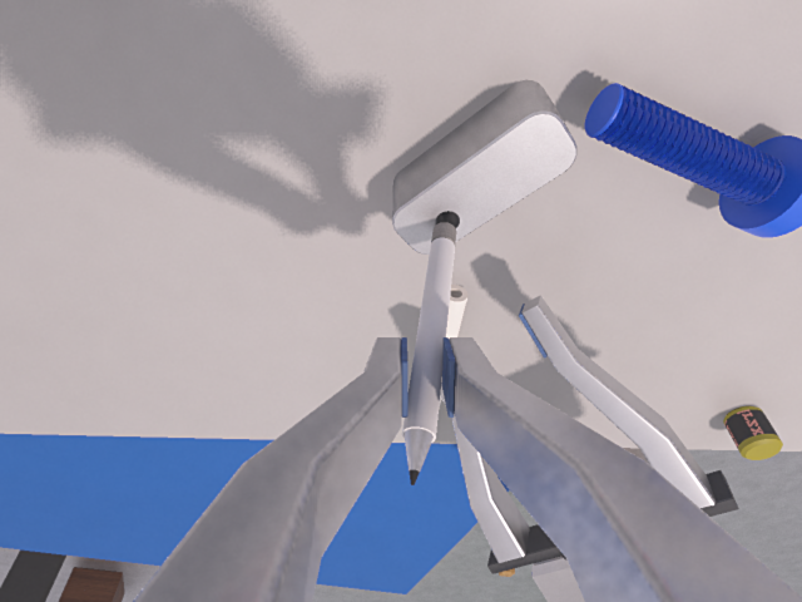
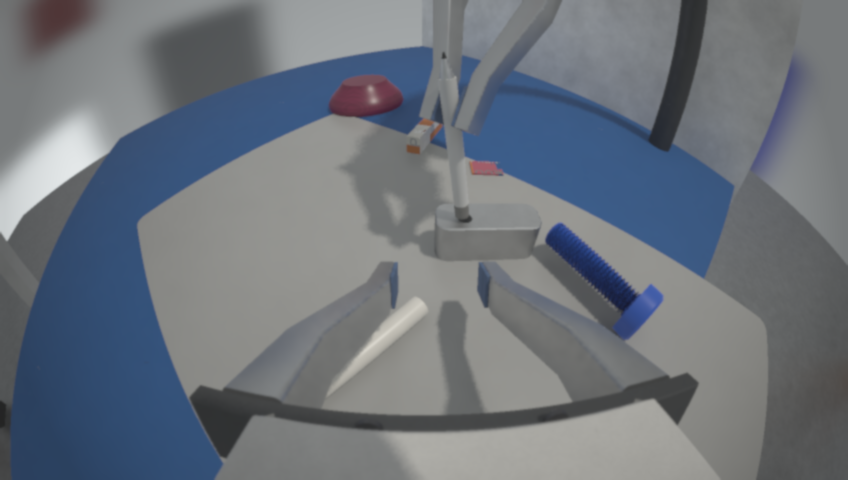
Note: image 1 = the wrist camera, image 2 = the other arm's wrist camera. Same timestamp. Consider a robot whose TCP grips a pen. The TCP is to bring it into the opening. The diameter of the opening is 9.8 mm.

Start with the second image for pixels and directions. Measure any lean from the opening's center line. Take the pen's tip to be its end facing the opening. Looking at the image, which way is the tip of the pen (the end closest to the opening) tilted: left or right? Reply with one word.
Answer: right
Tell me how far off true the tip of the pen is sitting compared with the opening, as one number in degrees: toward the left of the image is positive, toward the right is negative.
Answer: -9°
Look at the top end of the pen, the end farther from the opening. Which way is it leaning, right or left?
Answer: Left
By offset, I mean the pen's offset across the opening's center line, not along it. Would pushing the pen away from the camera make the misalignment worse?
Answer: No
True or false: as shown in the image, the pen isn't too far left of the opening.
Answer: False
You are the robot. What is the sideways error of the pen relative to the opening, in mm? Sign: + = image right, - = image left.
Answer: -2 mm
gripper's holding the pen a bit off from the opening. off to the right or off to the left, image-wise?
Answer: to the left
